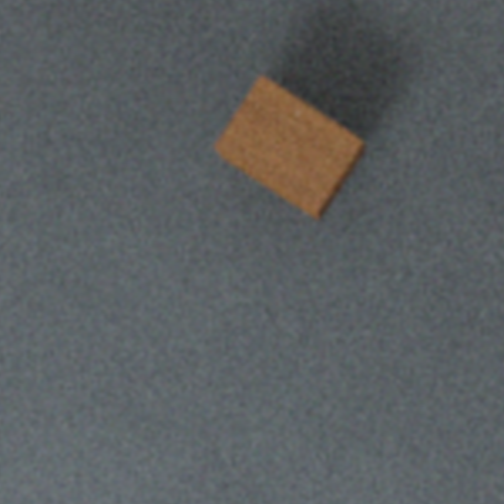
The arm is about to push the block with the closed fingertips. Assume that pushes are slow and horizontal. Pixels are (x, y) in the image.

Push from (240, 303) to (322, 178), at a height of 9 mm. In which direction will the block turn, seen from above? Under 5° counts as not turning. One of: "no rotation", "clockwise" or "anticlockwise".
anticlockwise
